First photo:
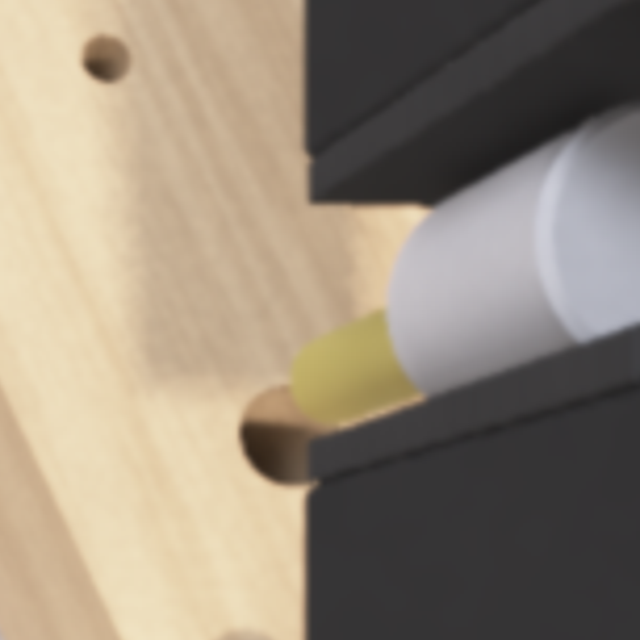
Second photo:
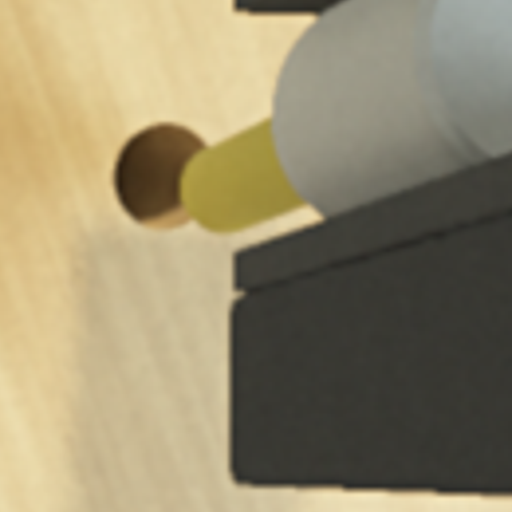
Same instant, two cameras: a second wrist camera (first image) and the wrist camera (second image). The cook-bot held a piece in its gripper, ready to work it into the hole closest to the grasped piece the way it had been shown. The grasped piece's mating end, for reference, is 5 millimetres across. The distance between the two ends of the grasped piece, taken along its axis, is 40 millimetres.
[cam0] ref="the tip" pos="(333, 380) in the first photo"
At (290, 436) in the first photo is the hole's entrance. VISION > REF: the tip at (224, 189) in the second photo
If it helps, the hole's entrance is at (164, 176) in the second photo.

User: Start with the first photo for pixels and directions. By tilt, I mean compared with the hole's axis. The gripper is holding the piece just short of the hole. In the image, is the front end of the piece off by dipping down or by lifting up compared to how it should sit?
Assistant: up
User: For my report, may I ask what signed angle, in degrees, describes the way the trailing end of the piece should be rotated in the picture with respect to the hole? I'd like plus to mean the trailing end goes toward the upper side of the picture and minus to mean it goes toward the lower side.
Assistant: +10°
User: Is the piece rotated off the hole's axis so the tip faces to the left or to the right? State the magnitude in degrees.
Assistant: 1° left
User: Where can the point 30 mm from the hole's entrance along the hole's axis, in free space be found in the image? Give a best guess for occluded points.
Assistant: (486, 249)
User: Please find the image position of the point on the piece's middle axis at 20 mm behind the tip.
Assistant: (474, 321)
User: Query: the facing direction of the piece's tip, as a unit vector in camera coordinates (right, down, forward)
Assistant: [-0.14, 0.00, 0.99]
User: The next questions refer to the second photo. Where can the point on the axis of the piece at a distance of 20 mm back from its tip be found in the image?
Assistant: (360, 130)
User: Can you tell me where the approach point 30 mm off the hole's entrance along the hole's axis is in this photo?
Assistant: (355, 199)
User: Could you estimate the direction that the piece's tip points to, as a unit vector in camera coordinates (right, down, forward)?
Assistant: [-0.14, 0.00, 0.99]
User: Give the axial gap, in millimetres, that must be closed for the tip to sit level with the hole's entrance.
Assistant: 9.3 mm
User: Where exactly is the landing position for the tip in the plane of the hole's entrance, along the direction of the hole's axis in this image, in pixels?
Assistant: (172, 183)
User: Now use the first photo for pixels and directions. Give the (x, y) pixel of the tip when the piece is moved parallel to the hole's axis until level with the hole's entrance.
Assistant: (281, 430)
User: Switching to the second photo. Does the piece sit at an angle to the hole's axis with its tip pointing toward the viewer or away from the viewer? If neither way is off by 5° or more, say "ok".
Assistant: ok
